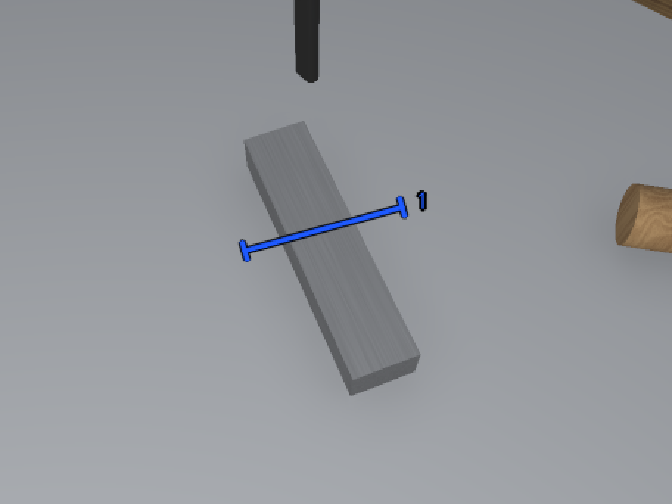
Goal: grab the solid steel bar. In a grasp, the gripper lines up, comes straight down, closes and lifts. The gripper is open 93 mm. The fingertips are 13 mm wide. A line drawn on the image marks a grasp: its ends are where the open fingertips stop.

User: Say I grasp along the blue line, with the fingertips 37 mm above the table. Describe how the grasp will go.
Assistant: The fingers miss it, and close on air.
